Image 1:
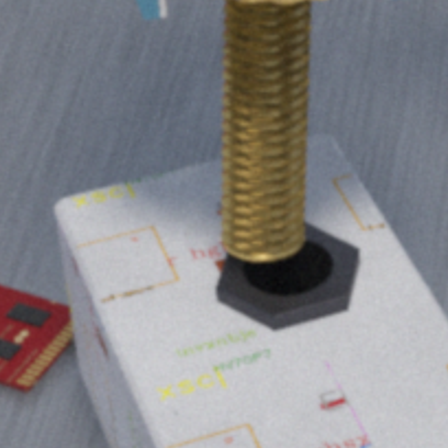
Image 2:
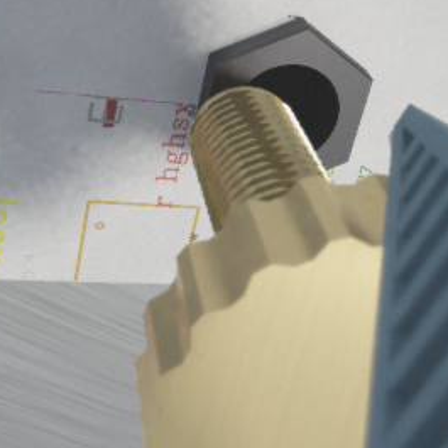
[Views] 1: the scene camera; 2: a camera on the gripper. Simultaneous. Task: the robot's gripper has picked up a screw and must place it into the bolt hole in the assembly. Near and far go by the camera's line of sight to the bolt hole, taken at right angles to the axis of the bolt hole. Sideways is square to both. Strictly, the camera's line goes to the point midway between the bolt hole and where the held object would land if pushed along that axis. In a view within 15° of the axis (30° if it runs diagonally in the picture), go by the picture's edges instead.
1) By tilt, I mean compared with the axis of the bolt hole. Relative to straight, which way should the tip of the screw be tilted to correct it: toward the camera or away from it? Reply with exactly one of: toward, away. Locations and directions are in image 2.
toward
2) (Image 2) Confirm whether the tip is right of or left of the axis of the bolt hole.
left
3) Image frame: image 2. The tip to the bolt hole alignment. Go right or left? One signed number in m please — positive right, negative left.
0.0086
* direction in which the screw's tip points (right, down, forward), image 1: [-0.06, 0.89, 0.46]
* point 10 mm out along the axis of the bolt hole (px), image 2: (300, 143)
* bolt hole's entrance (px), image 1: (288, 266)
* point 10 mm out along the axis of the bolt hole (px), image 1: (285, 232)
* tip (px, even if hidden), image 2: (242, 135)
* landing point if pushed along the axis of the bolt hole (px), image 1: (263, 249)
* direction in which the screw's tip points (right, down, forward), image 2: [-0.19, -0.44, 0.88]
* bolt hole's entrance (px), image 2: (285, 116)
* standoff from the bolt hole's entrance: 0.0026 m
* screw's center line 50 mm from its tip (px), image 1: (266, 47)
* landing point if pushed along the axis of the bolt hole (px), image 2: (239, 128)
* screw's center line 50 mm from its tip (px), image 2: (298, 268)
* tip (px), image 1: (262, 241)
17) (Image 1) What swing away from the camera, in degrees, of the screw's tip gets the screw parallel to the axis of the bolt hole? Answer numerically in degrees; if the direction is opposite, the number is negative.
8
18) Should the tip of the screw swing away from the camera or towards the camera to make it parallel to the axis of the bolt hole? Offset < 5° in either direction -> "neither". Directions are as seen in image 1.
away
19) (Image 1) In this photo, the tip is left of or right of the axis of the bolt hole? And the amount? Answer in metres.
left, 0.0055 m
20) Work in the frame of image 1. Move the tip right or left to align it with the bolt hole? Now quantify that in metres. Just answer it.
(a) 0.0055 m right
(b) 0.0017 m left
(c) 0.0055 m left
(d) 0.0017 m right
a
